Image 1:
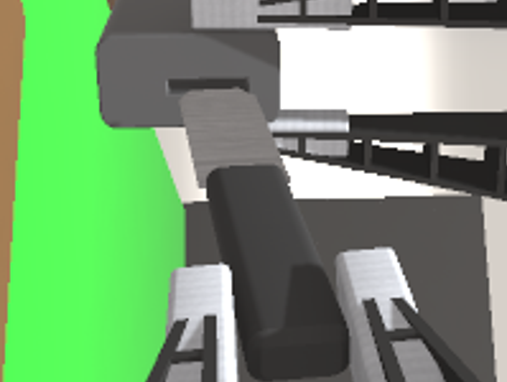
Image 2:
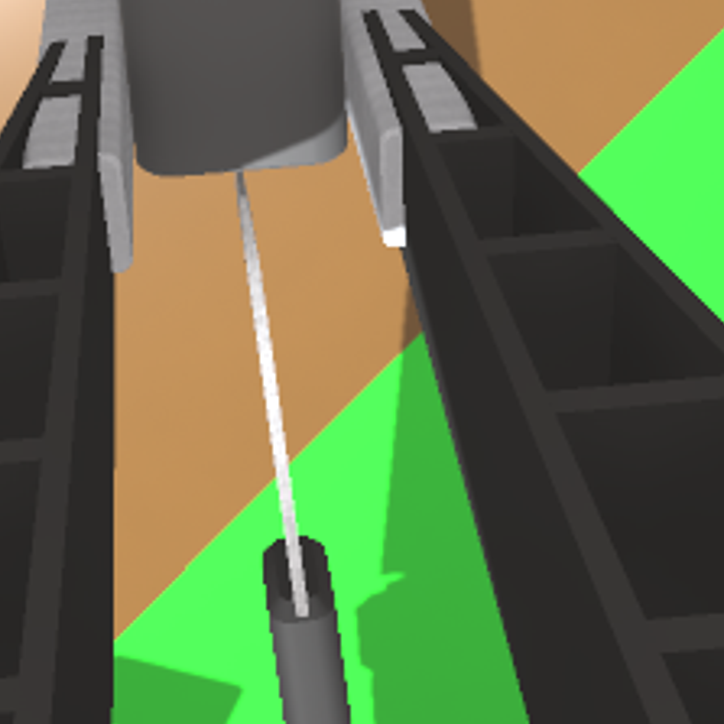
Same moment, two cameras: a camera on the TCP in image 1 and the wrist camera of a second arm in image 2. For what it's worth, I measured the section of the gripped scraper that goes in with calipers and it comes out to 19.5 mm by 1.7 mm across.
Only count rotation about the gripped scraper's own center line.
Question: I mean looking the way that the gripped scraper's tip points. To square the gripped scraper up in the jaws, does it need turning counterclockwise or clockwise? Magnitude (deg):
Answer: 4.9° counterclockwise
